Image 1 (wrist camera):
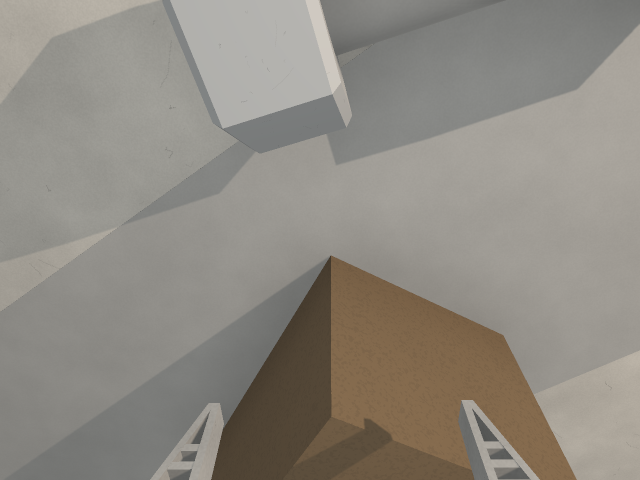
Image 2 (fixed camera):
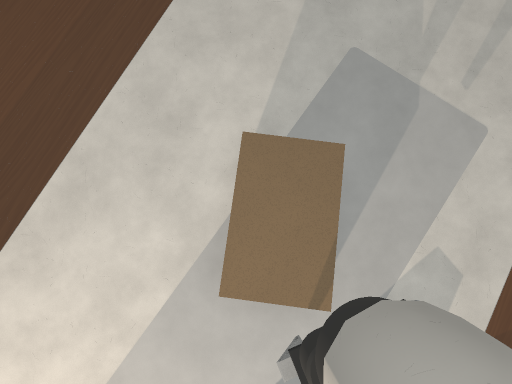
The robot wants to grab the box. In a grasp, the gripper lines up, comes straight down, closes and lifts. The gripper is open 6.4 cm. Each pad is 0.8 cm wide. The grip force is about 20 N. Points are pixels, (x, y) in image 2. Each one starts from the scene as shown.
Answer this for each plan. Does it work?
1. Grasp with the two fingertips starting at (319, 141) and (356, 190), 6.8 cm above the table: No.
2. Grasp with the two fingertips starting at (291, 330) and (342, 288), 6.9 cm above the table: No.
